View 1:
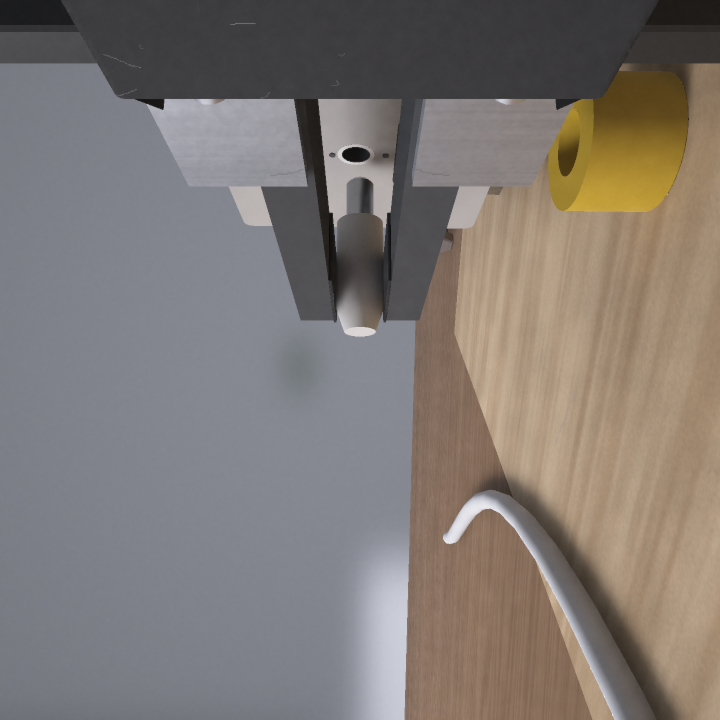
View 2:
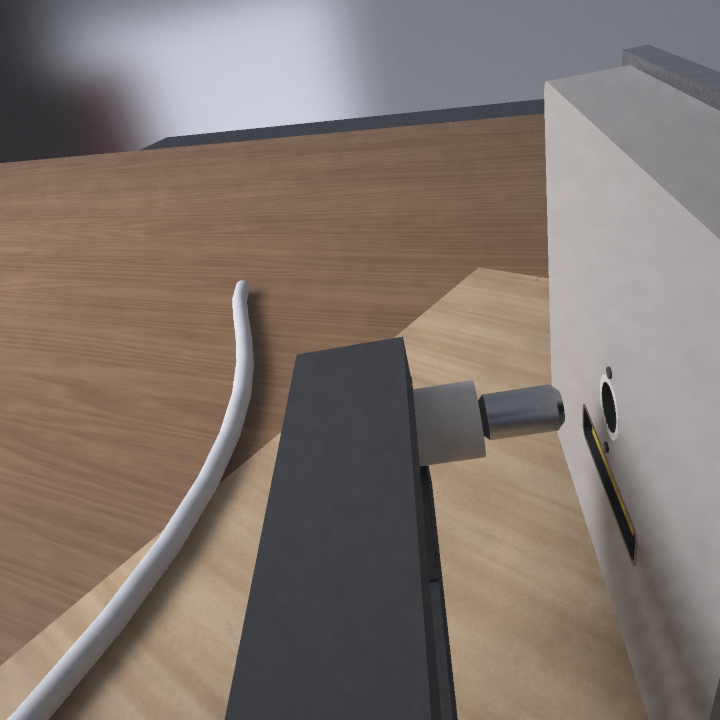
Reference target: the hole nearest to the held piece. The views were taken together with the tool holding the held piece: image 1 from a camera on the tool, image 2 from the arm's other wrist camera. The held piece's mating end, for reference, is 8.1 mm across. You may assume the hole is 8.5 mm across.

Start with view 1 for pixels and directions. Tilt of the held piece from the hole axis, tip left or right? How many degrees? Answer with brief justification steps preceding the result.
Tip at (360, 181)
30 mm back along its center line: (360, 274)
If it were straight, that would be at (358, 275)
The difference has a component of 1.4 px right
At about 3.45 px/mm, that's 1.4 / 3.45 = 0.4 mm
Its back end leans asin(0.4 / 30) = 1° that way, so its tip points left
=> left, 1 degree
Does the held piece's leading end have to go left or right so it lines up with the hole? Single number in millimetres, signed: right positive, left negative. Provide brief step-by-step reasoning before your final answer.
Tip at (360, 181), hole at (356, 154)
Gap along the axis ≈ 7.1 mm
Pushed straight in, it lands at (360, 160)
Its miss has a component of 4.4 px right
Scale that way ≈ 3.32 px/mm
Offset = 4.4 / 3.32 = 1.3 mm
=> -1.3
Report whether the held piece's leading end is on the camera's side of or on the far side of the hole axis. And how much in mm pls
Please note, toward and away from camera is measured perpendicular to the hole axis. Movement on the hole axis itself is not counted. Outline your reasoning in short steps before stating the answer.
View 1: tip at (360, 181), hole at (356, 154)
View 2: tip at (560, 406), hole at (609, 407)
Let g be the gap along the axis, d the offset away from view 1's camera, and s the offset to the right in view 1
s ≈ 1.3 mm
In view 1 it looks 7.7 mm out along the axis: 0.86 g + 0.52 d = 7.7
In view 2 it looks -1.1 mm across the axis (down is positive): -0.66 d + 0.76 s = -1.1
Solving: g = 7.0 mm, d = 3.2 mm
=> far side, 3.2 mm
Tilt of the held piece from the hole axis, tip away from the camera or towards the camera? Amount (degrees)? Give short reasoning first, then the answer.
If it were straight, the held piece would be seen about 61° from end-on
It's seen about 59° from end-on
Its back end leans 61 - 59 = 2° towards the camera, so its tip points away from the camera
=> away, 2 degrees
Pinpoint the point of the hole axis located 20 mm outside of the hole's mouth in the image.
(354, 216)
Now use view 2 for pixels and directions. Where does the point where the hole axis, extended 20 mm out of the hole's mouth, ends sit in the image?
(486, 420)
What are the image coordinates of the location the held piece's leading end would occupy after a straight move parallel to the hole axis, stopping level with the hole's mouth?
(603, 401)
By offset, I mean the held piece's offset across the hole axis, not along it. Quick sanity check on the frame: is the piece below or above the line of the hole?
Above
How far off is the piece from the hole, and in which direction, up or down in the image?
1.0 mm up
